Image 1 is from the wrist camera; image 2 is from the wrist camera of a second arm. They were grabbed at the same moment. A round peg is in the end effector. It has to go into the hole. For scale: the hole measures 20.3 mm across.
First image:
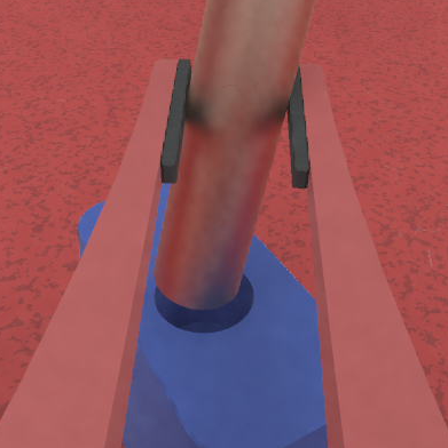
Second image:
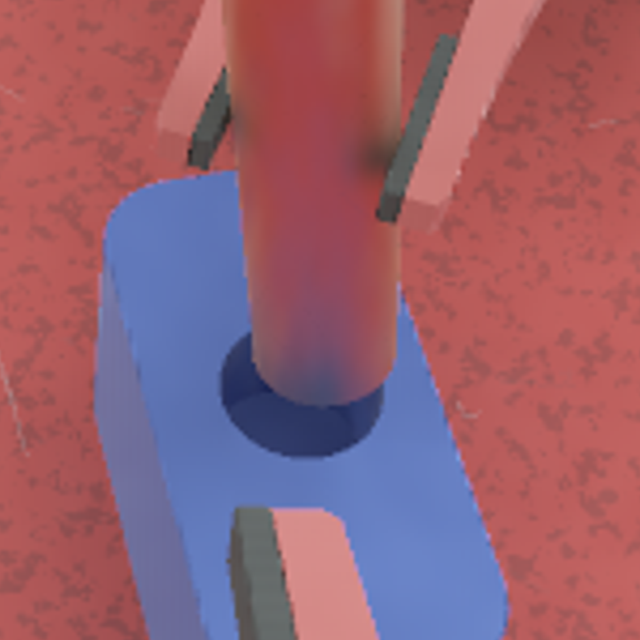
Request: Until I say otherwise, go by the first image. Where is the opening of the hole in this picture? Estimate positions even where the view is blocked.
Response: (204, 294)
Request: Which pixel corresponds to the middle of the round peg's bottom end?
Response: (195, 283)
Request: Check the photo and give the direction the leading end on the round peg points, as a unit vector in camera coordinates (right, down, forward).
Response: [-0.20, 0.90, 0.39]
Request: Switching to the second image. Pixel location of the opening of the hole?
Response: (301, 387)
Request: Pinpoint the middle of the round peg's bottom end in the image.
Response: (325, 357)
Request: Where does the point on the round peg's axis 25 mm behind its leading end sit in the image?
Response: (320, 226)
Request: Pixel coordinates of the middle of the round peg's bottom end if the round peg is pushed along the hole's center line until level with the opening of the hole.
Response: (319, 377)
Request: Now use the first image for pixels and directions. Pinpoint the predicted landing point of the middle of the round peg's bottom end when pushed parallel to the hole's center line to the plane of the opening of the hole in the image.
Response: (194, 301)
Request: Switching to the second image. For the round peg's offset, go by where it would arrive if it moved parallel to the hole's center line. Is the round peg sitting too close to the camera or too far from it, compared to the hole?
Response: Too far
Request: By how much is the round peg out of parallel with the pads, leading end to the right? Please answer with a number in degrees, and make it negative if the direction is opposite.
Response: 10
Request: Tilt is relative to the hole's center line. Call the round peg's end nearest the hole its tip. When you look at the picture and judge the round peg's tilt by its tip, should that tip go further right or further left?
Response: The tip should go further left.
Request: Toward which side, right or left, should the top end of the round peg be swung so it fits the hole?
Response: right
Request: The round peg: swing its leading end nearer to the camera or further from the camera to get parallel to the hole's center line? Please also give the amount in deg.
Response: further, 1°
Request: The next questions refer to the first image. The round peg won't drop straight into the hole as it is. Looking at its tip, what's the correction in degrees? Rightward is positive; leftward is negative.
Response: +10°
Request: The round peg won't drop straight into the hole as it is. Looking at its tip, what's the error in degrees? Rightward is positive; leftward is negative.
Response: -10°
